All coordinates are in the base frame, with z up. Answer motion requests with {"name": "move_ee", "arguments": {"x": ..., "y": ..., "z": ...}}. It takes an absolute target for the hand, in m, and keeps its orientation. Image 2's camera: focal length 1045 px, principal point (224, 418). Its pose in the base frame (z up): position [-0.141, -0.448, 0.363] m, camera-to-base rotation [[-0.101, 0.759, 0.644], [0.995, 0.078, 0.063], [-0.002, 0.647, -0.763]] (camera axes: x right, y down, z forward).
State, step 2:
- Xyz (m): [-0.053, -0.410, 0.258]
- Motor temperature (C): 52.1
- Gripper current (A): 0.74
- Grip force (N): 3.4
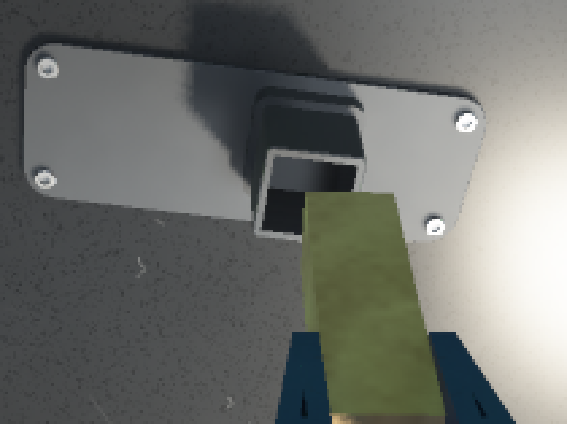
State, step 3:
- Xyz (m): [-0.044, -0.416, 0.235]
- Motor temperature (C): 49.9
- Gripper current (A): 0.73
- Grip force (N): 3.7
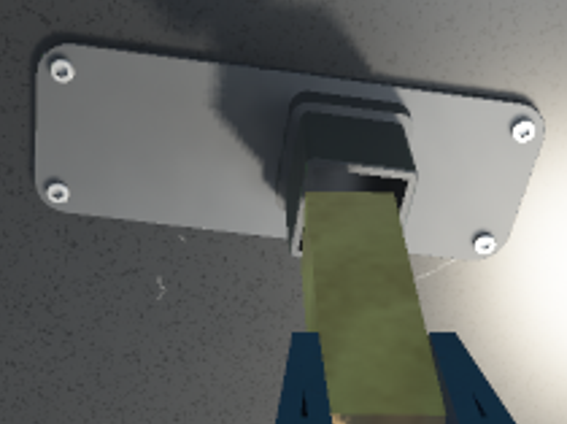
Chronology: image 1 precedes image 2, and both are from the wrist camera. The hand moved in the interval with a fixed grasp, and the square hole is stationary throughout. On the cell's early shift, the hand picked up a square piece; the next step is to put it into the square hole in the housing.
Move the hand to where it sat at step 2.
{"name": "move_ee", "arguments": {"x": -0.053, "y": -0.410, "z": 0.258}}
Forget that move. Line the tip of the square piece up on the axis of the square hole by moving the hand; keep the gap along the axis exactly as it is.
{"name": "move_ee", "arguments": {"x": -0.041, "y": -0.413, "z": 0.235}}
